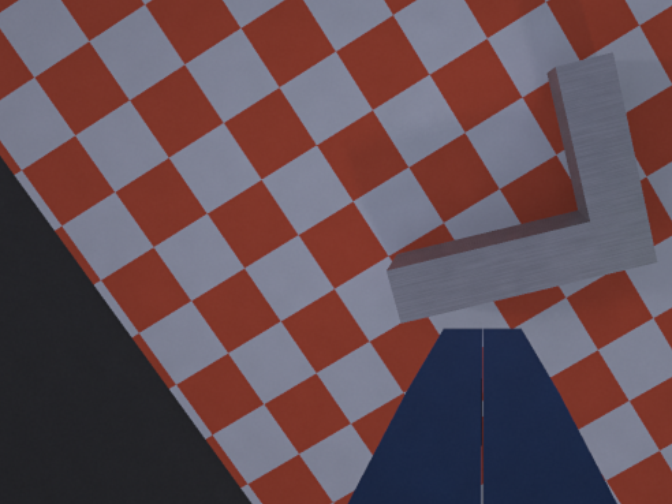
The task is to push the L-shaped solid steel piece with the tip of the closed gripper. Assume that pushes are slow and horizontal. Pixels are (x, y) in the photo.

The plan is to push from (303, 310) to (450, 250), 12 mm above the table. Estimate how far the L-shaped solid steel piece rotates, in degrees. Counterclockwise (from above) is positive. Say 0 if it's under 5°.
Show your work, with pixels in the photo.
In the photo, it goes mostly right.
The center of mass is at (546, 214).
The push's line passes through the center of mass.
Pushing right, through the center of mass, slides it with almost no turn.
Answer: 0
